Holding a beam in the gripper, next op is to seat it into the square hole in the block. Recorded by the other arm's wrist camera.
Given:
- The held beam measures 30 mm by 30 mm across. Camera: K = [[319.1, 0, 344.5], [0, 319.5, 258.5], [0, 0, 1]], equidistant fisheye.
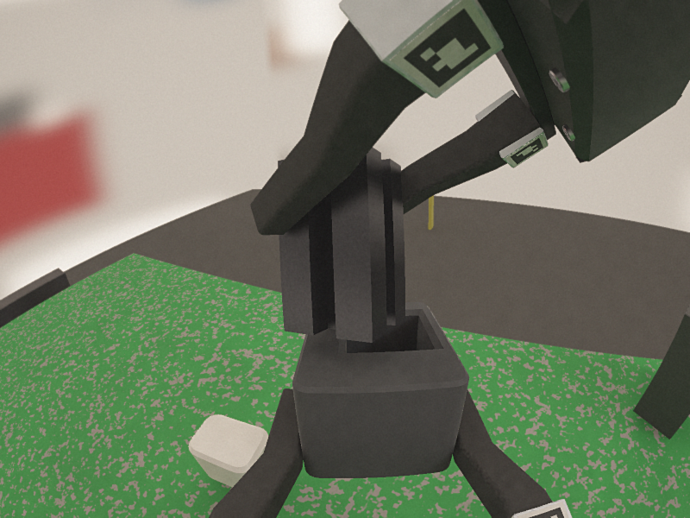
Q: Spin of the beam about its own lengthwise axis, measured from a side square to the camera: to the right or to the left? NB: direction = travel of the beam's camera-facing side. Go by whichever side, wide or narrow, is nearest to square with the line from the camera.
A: left
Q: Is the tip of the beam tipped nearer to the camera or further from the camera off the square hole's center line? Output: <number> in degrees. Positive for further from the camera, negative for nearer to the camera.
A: -11
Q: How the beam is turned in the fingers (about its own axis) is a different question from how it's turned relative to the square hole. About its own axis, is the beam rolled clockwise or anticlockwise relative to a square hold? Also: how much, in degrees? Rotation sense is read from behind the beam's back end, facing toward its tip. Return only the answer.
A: anticlockwise, 14°
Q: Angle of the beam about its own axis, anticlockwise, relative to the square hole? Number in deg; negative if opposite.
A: -27
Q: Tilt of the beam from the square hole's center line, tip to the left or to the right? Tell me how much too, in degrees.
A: right, 1°
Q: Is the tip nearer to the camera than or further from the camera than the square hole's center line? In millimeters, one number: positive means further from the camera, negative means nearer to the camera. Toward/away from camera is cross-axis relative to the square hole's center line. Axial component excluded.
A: -11.2
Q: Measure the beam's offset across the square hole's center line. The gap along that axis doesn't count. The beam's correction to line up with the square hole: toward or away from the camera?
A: Away
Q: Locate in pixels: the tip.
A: (348, 324)
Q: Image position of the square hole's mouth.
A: (386, 328)
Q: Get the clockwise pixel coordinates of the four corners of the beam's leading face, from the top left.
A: (284, 331), (331, 312), (405, 317), (372, 342)
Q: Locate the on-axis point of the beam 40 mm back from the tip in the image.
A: (344, 202)
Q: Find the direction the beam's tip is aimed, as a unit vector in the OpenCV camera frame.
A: [0.03, 1.00, 0.05]
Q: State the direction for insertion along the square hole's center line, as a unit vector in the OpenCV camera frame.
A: [0.03, 0.97, 0.23]
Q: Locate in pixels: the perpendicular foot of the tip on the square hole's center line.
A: (386, 311)
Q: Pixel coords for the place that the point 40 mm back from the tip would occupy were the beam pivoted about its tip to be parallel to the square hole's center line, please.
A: (345, 201)
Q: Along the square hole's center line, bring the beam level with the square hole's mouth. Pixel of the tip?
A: (348, 343)
